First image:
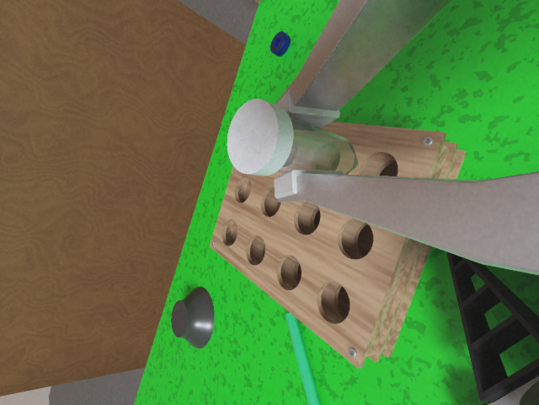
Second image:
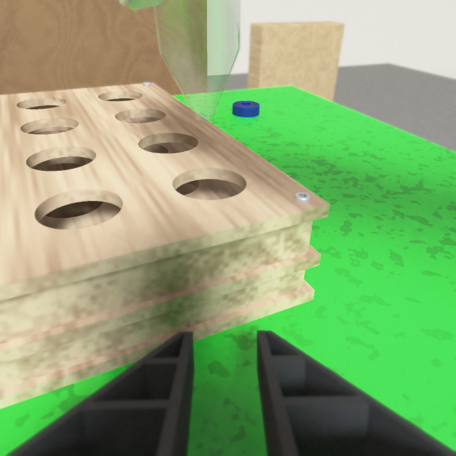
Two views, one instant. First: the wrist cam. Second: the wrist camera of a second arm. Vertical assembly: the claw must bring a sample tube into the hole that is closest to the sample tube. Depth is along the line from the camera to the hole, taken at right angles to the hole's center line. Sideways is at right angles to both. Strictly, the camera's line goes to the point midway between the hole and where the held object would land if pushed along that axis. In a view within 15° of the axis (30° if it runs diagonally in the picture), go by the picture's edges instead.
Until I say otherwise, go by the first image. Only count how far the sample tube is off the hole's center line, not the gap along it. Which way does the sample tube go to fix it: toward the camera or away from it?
Toward the camera, 2 mm.
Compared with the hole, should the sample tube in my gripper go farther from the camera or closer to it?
It should go closer to the camera.
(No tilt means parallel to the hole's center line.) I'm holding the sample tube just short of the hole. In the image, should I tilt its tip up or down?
Down
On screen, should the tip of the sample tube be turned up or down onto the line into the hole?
down
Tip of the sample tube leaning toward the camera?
No
